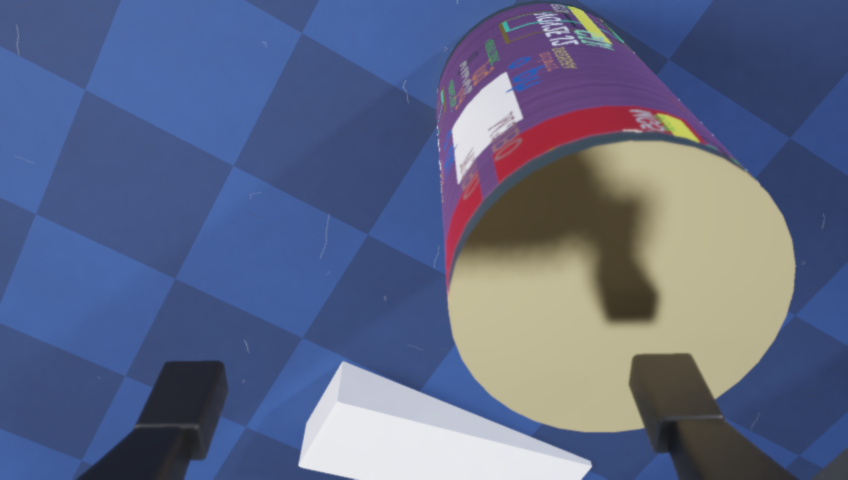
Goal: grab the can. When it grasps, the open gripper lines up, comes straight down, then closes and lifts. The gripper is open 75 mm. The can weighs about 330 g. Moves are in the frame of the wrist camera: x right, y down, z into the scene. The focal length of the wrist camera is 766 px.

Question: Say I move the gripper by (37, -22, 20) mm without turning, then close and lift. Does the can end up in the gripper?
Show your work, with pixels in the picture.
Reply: Open fingertips: (426, 254) and (780, 248)
Their height above the table: 104 mm
Way in: clear.
The fingers overlap it by 18 mm from their tips.
Width at the pads: 65 mm
Once gripped, the pads press on it head-on.
Weight: about 330 g
Center of mass: (566, 175), 1 mm horizontally from the middle of where it's gripped
The pads can hold that.
Answer: Yes
